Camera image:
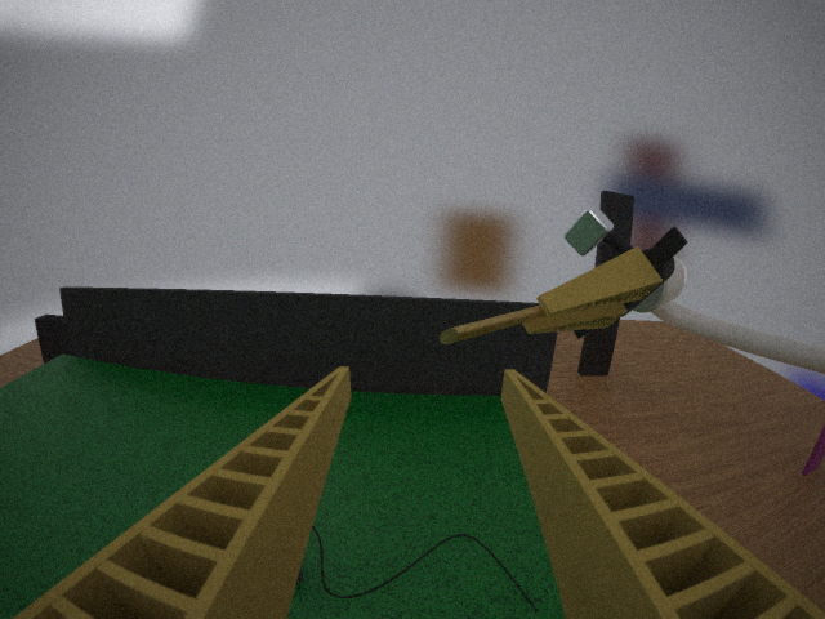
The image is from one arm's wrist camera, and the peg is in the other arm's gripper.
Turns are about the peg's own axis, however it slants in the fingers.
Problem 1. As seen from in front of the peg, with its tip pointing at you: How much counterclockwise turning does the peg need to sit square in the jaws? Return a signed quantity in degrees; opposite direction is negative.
+15
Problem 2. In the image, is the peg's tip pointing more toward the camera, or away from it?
Toward
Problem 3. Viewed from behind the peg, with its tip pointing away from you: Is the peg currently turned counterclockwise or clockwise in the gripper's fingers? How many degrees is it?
15 degrees counterclockwise
